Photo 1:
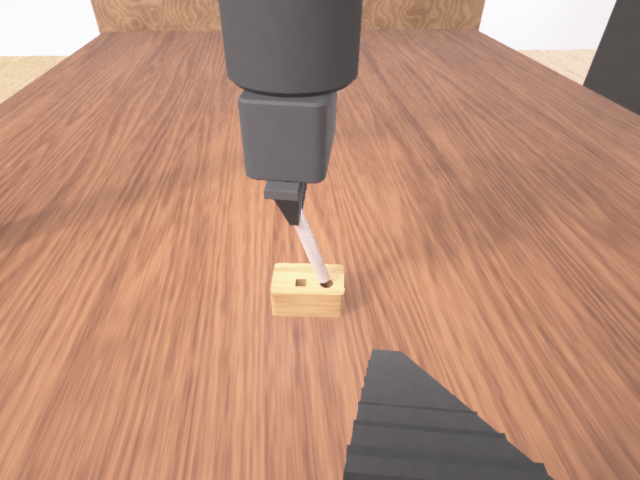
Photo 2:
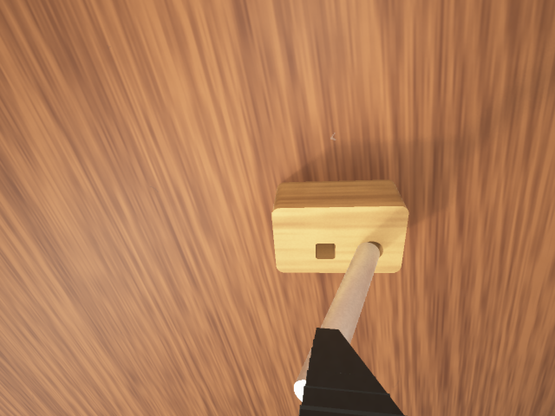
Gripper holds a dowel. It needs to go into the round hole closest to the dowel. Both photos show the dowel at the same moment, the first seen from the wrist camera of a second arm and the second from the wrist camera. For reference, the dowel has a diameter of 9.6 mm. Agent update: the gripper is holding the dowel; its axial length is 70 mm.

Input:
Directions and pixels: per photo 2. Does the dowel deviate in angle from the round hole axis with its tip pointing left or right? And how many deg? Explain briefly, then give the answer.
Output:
Tip at (368, 252)
30 mm back along its center line: (350, 296)
If it were straight, that would be at (380, 306)
The difference has a component of 27.3 px left
At about 2.98 px/mm, that's 27.3 / 2.98 = 9.2 mm
Its back end leans asin(9.2 / 30) = 18° that way, so its tip points right
Answer: Right, 18°

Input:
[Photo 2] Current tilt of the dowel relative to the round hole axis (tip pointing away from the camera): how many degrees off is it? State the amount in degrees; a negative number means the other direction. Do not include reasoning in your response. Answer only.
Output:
10

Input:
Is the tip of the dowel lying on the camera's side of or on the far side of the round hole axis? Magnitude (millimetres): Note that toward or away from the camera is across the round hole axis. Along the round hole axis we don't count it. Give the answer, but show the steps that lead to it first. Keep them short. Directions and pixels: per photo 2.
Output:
Photo 2: tip at (368, 252), round hole at (370, 251)
Photo 1: tip at (324, 278), round hole at (326, 283)
Let g be the gap along the axis, d the offset away from photo 2's camera, and s the offset to the right in photo 2
s ≈ -1.3 mm
In photo 2 it looks 0.2 mm out along the axis: 0.62 g + 0.79 d + 0.01 s = 0.2
In photo 1 it looks 3.3 mm out along the axis: 0.72 g - 0.67 d + 0.18 s = 3.3
Solving: g = 3.0 mm, d = -2.1 mm
Answer: Camera's side, 2.1 mm

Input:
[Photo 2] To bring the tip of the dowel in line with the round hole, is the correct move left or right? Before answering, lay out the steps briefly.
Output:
Tip at (368, 252), round hole at (370, 251)
Gap along the axis ≈ 3.0 mm
Pushed straight in, it lands at (367, 248)
Its miss has a component of 3.0 px left
Scale that way ≈ 2.41 px/mm
Offset = 3.0 / 2.41 = 1.2 mm
Answer: Right
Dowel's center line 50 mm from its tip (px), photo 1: (301, 224)
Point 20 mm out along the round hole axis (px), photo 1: (326, 263)
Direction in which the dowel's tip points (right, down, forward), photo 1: [0.32, 0.80, 0.51]
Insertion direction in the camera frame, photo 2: [0.09, -0.49, 0.86]
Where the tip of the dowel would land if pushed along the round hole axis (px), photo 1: (324, 281)
